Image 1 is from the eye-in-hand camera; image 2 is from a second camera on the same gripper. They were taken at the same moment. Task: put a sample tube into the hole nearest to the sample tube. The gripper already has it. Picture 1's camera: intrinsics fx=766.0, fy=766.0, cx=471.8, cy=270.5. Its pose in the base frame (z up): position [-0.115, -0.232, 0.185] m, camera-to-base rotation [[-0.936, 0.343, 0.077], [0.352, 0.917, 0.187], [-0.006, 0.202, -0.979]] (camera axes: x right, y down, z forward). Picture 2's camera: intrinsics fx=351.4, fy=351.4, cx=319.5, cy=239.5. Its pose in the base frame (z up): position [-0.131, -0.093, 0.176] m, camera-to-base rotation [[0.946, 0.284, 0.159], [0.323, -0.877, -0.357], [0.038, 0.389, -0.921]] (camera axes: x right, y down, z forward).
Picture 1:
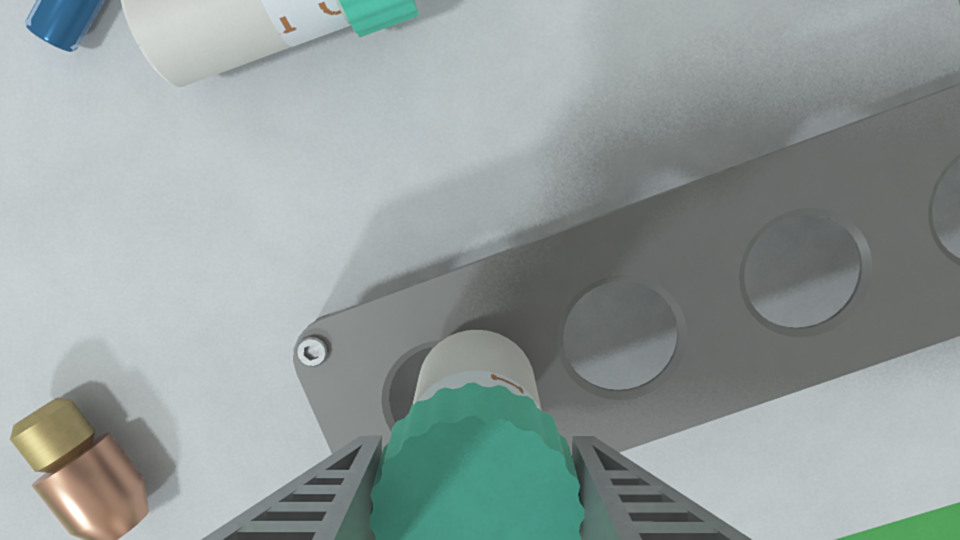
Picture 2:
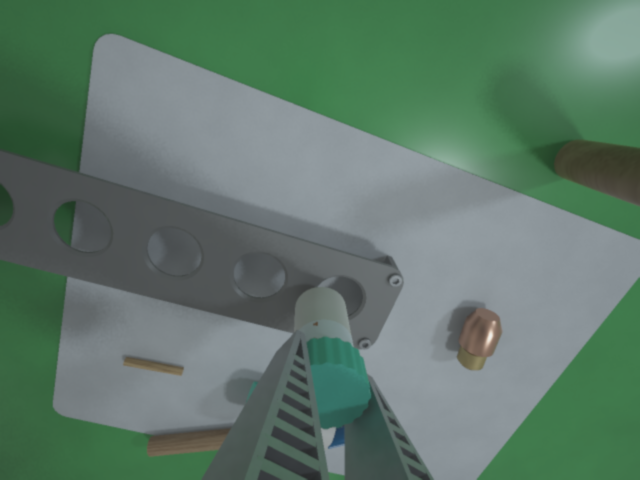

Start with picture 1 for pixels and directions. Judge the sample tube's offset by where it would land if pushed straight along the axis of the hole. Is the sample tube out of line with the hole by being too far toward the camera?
Yes
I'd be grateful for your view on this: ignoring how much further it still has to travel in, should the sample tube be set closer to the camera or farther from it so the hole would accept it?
farther
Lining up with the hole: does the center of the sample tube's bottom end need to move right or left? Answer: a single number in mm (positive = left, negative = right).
6
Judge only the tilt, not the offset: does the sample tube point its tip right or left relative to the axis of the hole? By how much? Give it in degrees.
0°
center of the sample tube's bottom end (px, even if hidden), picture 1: [476, 384]
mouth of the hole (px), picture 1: [445, 401]
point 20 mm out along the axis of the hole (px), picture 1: [440, 439]
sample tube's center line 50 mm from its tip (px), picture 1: [476, 505]
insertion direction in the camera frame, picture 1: [0.01, -0.20, 0.98]
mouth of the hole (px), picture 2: [338, 299]
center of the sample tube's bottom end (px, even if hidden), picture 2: [320, 307]
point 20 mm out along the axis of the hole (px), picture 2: [342, 324]
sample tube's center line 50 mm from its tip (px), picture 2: [326, 389]
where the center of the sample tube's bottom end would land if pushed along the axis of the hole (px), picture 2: [319, 300]
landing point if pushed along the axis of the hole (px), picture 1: [476, 374]
